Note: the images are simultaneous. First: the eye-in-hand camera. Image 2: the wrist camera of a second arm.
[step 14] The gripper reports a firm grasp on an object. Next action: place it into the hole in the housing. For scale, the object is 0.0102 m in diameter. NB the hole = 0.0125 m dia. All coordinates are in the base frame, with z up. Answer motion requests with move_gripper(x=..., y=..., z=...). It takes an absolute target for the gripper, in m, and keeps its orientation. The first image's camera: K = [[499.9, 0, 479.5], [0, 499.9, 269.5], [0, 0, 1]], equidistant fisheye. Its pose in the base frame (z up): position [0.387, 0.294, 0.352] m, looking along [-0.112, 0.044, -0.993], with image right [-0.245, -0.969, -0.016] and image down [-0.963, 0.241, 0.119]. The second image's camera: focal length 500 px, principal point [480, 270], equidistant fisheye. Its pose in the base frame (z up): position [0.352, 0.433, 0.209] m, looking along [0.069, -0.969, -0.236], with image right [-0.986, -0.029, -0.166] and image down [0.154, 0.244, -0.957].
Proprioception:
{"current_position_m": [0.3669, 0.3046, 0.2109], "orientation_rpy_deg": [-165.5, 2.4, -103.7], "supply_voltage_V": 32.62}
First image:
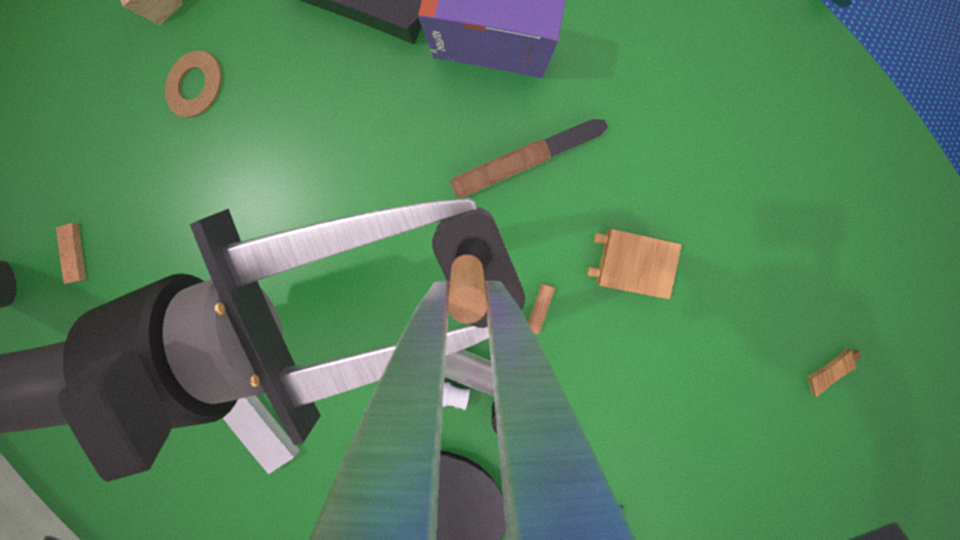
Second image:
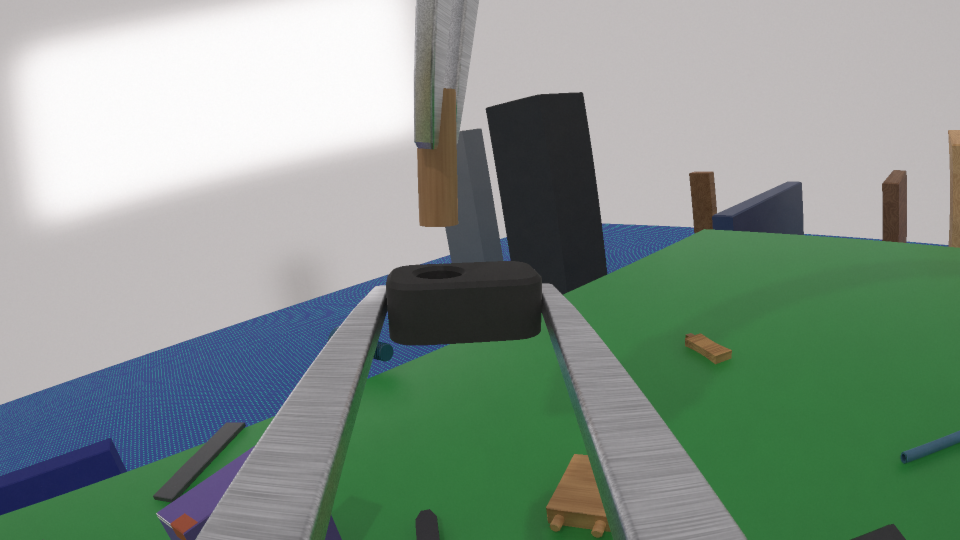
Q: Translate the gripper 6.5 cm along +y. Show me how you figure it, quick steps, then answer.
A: Now at [0.3669, 0.3046, 0.2109]
Move by [0.0000, 0.0650, 0.0000]
x: 0.3669 + 0.0000 = 0.3669
y: 0.3046 + 0.0650 = 0.3696
z: 0.2109 + 0.0000 = 0.2109
=> move_gripper(x=0.3669, y=0.3696, z=0.2109)
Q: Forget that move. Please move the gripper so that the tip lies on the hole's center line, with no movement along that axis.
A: move_gripper(x=0.3676, y=0.3019, z=0.2110)
